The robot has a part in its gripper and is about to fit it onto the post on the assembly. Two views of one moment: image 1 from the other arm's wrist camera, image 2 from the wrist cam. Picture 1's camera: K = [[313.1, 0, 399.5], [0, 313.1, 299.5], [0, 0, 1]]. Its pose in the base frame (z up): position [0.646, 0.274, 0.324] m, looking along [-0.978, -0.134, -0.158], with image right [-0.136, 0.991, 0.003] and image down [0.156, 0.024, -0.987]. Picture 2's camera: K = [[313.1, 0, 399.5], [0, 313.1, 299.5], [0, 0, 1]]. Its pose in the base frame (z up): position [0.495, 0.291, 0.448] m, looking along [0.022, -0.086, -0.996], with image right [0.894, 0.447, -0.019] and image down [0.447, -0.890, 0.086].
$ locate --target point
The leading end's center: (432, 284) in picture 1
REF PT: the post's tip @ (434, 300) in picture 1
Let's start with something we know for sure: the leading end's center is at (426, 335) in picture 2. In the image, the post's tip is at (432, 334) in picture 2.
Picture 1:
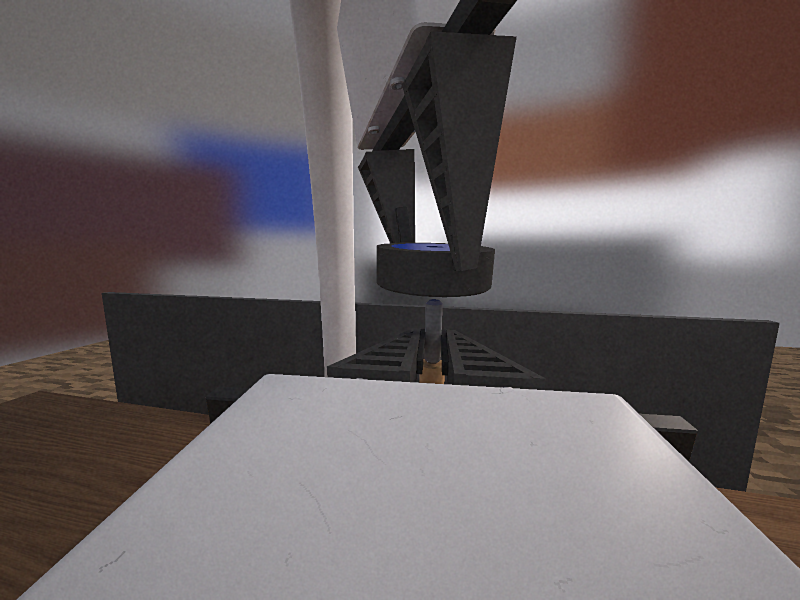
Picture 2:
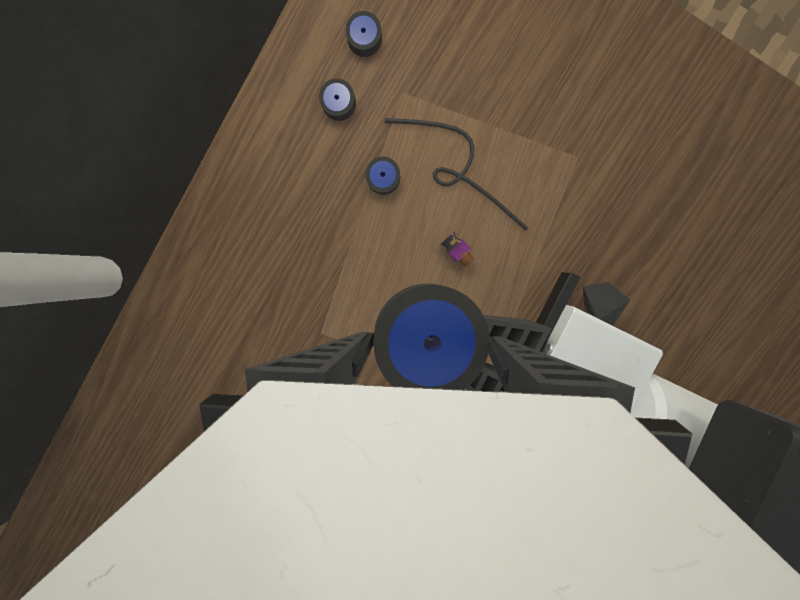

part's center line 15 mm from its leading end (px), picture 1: (434, 247)
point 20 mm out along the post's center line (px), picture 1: (435, 250)
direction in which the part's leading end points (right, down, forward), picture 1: [-0.02, 0.97, 0.25]
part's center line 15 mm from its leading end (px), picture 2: (432, 343)
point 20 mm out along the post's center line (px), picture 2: (438, 344)
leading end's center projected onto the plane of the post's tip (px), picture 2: (424, 332)
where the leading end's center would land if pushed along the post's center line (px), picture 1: (432, 298)

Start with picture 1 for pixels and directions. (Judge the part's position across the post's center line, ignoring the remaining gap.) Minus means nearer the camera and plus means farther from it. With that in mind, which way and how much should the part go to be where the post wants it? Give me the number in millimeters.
-3 mm

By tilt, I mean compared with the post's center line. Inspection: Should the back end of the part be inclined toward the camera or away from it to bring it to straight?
The back end should be inclined 2.0° away from the camera.

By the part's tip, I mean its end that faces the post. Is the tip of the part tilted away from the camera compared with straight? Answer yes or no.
yes

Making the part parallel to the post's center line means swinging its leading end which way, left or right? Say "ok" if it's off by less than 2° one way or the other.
ok

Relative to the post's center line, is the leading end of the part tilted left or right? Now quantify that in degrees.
left, 1.1°

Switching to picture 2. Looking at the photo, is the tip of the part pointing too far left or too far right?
It's pointing too far left.
